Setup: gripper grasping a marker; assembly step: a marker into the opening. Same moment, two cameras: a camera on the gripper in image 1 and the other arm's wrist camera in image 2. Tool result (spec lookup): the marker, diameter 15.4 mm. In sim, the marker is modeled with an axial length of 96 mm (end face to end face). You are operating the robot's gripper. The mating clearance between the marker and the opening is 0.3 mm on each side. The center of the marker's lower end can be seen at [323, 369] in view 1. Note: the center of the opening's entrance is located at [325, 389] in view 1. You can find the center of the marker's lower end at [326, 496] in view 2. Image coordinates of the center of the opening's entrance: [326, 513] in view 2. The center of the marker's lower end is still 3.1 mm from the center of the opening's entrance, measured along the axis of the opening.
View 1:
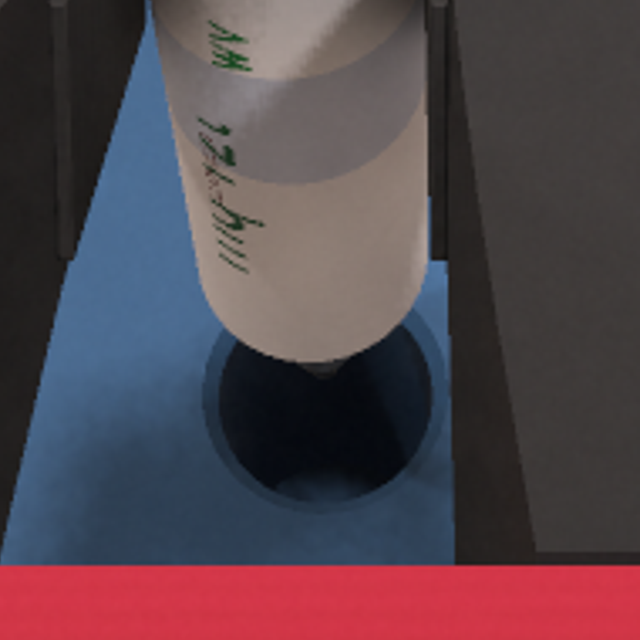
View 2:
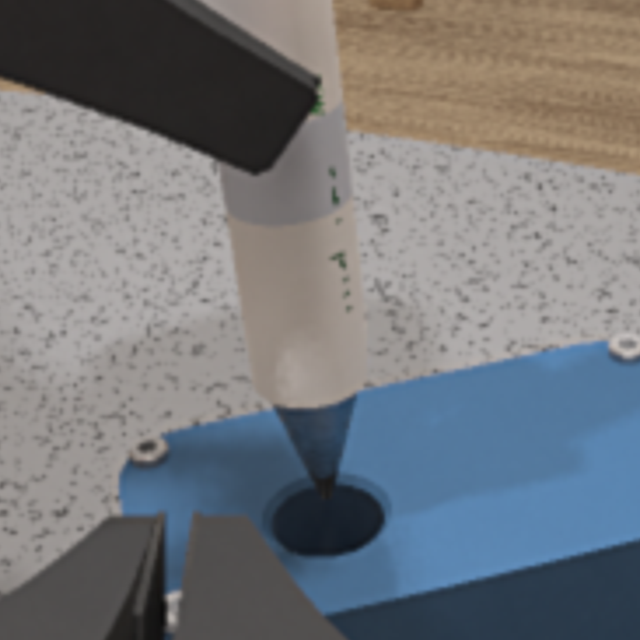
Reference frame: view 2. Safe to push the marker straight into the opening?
Yes. It's lined up and straight, so guide it straight in.
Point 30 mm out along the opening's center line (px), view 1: [312, 209]
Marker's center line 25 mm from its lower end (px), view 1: [309, 218]
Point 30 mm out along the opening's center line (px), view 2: [303, 330]
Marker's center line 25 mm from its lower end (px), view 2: [307, 341]
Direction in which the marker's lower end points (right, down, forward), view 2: [0.13, 0.81, 0.56]
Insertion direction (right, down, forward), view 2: [0.13, 0.81, 0.57]
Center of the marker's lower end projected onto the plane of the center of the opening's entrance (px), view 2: [328, 513]
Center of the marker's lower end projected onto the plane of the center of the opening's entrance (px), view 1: [325, 385]
